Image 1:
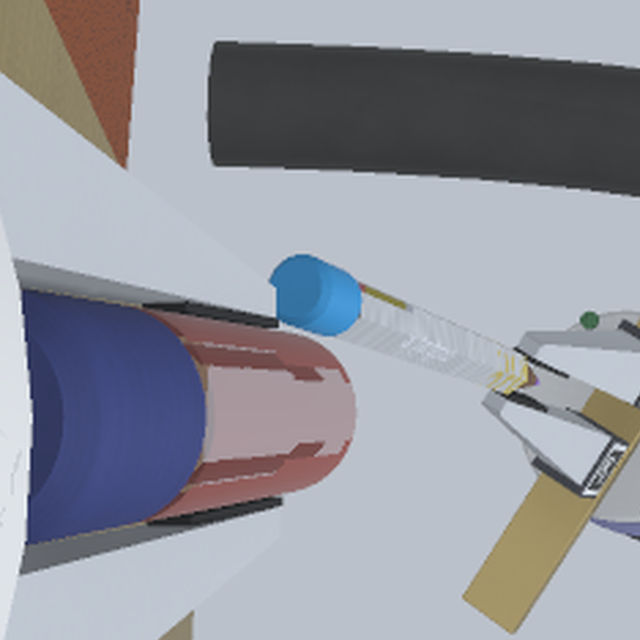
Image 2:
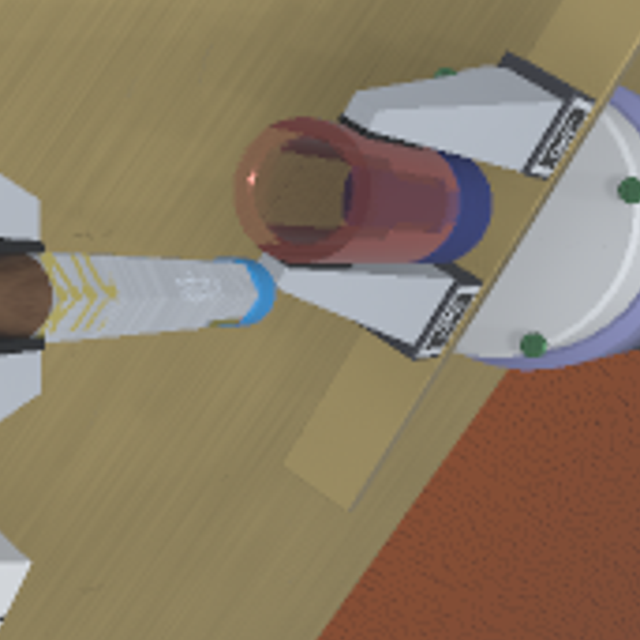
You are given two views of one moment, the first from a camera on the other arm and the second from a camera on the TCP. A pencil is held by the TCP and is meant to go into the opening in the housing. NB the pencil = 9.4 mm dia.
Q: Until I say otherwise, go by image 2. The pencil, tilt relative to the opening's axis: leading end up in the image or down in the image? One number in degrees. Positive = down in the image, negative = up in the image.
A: 1

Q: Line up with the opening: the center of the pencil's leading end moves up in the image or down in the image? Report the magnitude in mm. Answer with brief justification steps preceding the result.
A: Leading end at (243, 292), opening at (300, 190)
Gap along the axis ≈ 3.3 mm
Pushed straight in, it lands at (252, 291)
Its miss has a component of 103.2 px down in the image
Scale that way ≈ 7.21 px/mm
Offset = 103.2 / 7.21 = 14.3 mm
So: 14.3 mm up

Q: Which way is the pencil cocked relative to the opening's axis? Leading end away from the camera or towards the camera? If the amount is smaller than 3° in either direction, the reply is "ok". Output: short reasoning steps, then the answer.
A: Leading end at (243, 292)
50 mm back along its center line: (142, 293)
If it were straight, that would be at (77, 297)
The difference has a component of 62.2 px towards the camera
At about 7.96 px/mm, that's 62.2 / 7.96 = 7.8 mm
Its back end leans asin(7.8 / 50) = 9° that way, so its leading end points away from the camera
So: Away

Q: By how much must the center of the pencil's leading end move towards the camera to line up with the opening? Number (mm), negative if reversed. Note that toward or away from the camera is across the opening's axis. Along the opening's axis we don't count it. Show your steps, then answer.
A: Image 2: leading end at (243, 292), opening at (300, 190)
Image 1: leading end at (295, 288), opening at (279, 412)
Let g be the gap along the axis, d the offset away from image 2's camera, and s the offset downward in image 2
s ≈ 14.3 mm
In image 2 it looks 6.1 mm out along the axis: 0.35 g + 0.93 d - 0.08 s = 6.1
In image 1 it looks 2.4 mm out along the axis: 0.34 g - 0.82 d + 0.46 s = 2.4
Solving: g = 3.4 mm, d = 6.5 mm
So: 6.5
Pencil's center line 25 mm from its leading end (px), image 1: (372, 318)
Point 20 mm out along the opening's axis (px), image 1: (327, 411)
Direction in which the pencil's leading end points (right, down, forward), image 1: [-0.41, -0.08, -0.91]
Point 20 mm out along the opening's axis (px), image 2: (246, 184)
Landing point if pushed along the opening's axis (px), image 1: (287, 286)

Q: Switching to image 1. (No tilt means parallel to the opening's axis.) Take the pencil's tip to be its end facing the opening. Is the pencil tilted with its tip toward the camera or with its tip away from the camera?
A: It's tilted 8° with its tip away from the camera.

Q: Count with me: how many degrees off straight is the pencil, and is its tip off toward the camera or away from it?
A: 8 degrees, away from the camera.

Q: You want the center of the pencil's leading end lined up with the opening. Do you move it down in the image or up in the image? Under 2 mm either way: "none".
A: Down

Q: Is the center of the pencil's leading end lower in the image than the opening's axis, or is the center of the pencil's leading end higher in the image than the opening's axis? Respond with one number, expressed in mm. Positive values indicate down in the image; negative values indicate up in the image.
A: -15.7
